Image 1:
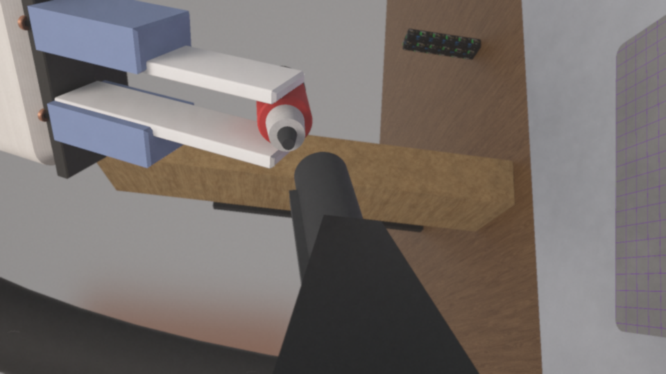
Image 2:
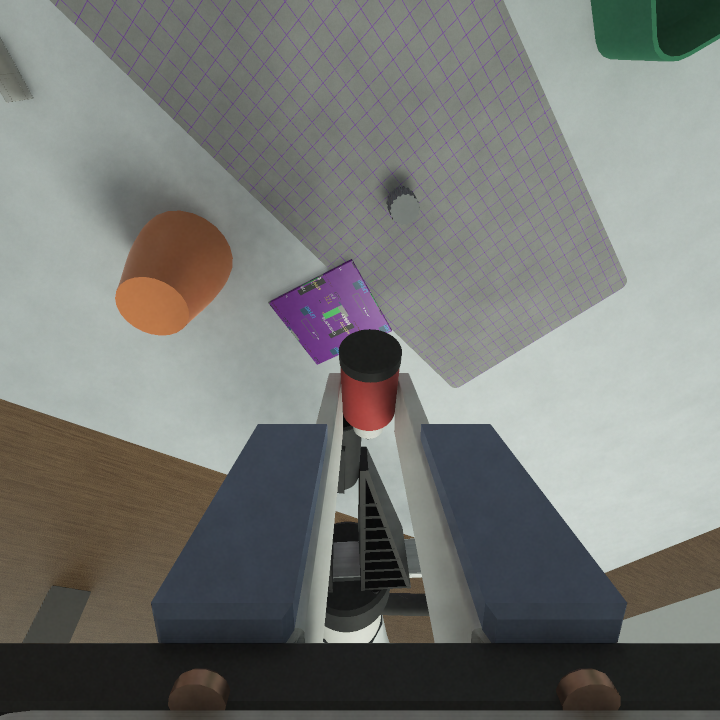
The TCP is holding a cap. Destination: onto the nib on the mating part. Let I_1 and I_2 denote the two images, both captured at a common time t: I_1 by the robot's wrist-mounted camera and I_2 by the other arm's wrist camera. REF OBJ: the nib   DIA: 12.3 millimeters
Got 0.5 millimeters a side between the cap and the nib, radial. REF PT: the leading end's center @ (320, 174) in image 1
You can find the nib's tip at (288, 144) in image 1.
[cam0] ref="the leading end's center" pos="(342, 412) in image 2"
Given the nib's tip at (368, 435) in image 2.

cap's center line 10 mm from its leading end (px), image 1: (325, 192)
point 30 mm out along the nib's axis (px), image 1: (296, 199)
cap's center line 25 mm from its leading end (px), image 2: (341, 446)
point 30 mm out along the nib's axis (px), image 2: (366, 473)
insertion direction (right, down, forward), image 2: [0.00, -0.69, -0.72]
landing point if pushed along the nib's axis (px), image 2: (342, 412)
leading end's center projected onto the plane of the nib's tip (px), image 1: (320, 173)
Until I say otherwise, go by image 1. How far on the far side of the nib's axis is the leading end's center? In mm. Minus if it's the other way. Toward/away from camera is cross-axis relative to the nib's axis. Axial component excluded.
11.9
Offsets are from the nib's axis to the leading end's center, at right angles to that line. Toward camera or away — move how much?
11.9 mm toward the camera.
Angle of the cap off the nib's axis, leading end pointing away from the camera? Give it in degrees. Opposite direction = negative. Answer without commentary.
-2
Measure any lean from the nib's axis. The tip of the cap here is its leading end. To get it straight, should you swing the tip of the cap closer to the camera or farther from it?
farther
